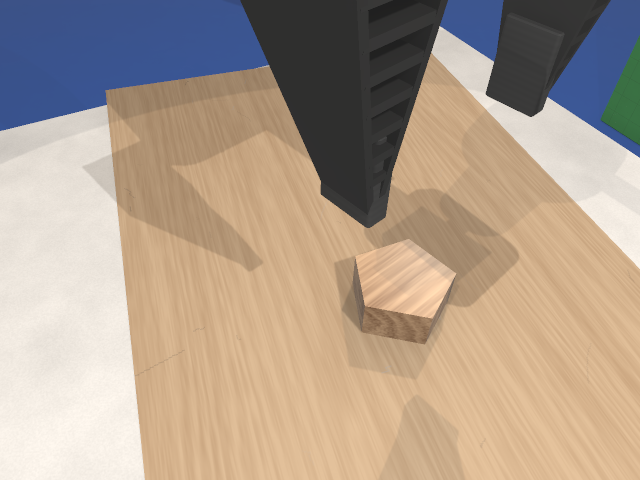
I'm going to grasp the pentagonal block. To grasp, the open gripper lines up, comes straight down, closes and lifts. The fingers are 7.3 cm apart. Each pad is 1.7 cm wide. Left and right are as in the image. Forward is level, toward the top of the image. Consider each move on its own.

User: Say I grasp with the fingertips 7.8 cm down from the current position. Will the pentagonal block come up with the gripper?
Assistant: Yes

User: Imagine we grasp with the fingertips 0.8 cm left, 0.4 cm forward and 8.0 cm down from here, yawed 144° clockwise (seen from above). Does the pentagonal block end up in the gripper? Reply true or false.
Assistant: true

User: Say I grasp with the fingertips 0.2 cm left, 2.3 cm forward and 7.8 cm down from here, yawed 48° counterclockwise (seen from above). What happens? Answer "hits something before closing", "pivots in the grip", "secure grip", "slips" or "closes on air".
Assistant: hits something before closing
